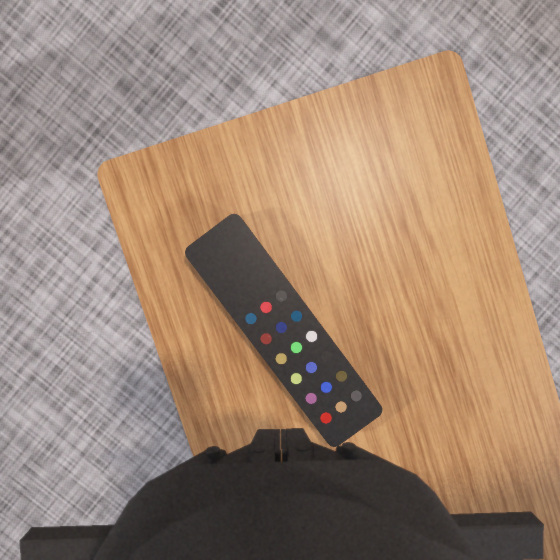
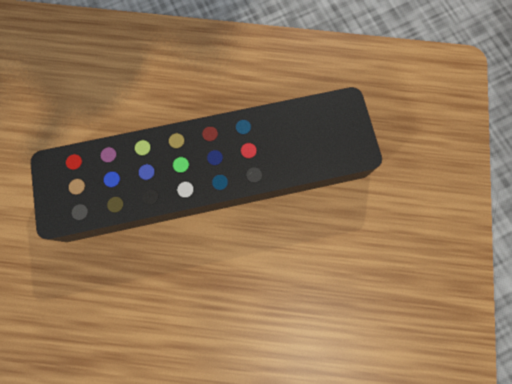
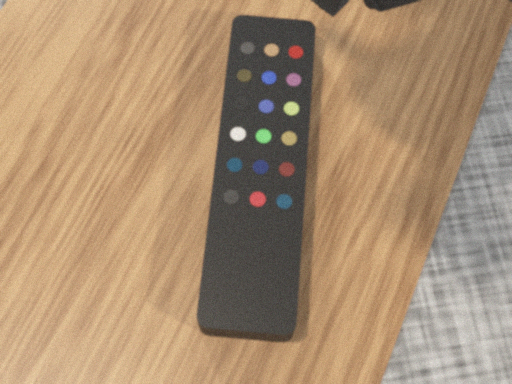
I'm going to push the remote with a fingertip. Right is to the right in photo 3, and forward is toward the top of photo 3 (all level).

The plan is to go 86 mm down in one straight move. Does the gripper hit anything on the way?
No.
